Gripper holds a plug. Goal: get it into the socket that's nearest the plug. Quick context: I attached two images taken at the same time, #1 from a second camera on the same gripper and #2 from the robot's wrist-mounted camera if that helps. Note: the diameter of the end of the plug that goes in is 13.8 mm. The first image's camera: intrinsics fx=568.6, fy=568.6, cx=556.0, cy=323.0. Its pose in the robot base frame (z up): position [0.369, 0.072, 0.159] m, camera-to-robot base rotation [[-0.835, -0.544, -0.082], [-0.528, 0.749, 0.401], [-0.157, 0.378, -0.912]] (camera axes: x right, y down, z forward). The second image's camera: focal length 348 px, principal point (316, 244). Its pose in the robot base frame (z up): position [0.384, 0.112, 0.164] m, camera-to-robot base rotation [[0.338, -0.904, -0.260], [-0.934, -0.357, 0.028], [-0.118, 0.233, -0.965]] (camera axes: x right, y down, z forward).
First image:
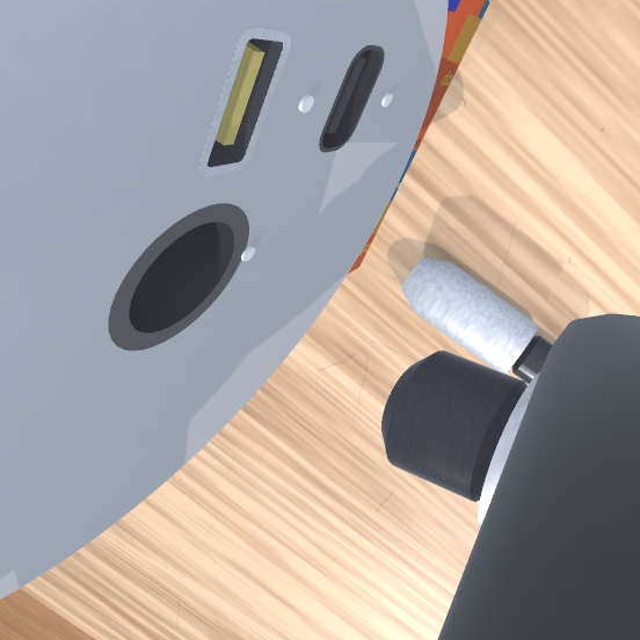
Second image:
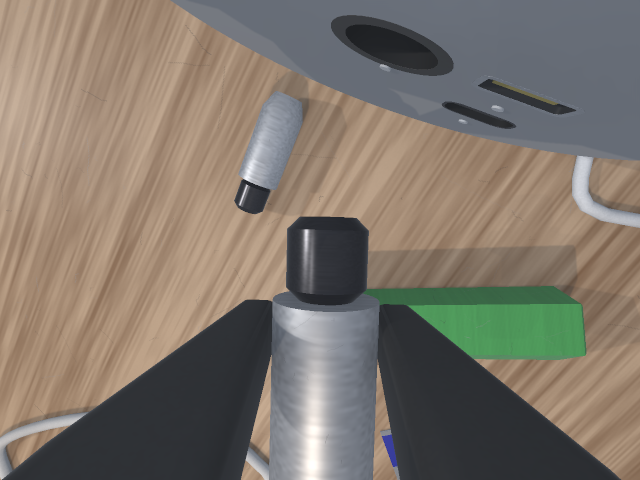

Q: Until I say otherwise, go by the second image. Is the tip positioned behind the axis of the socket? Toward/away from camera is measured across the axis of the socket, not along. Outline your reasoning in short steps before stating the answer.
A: The second image: tip at (328, 217), socket at (390, 48)
The first image: tip at (407, 401), socket at (186, 277)
Let g be the gap along the axis, d the offset away from the second image's camera, and s the offset to the right in the second image
s ≈ 0.1 mm
In the second image it looks 26.2 mm out along the axis: 0.96 g + 0.28 d = 26.2
In the first image it looks -1.2 mm across the axis (down is positive): -0.61 d - 0.79 s = -1.2
Solving: g = 26.8 mm, d = 1.8 mm
Answer: yes
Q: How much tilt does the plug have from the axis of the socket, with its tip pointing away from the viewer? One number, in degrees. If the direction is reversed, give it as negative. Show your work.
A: If it were straight, the plug would be seen about 100° from end-on
It's seen about 89° from end-on
Its rear end leans 100 - 89 = 11° toward the viewer, so its tip points away from the viewer
Answer: 11
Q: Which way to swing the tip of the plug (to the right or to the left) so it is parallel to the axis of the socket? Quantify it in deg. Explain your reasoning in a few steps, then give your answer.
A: Tip at (328, 217)
30 mm back along its center line: (323, 389)
If it were straight, that would be at (274, 361)
The difference has a component of 53.1 px to the right
At about 5.45 px/mm, that's 53.1 / 5.45 = 9.7 mm
Its rear end leans asin(9.7 / 30) = 19° that way, so its tip points to the left
Answer: 19° right
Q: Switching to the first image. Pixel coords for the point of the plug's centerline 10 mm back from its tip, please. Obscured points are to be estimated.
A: (485, 434)
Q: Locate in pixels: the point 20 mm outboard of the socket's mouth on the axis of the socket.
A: (347, 377)
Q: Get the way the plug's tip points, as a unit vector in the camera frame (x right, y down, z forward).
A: [-0.92, -0.33, 0.22]
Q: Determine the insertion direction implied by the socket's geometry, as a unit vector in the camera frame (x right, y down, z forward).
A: [-0.83, -0.54, -0.08]
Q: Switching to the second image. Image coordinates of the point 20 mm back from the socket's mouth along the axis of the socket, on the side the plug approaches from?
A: (341, 180)
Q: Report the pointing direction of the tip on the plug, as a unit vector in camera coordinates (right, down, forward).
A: [0.03, -1.00, -0.05]
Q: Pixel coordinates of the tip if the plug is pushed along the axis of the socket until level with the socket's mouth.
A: (390, 52)
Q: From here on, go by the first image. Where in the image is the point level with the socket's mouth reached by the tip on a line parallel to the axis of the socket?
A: (199, 272)
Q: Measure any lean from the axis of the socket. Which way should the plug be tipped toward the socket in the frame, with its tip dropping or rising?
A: rising
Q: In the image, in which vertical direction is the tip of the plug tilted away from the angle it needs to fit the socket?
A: Down
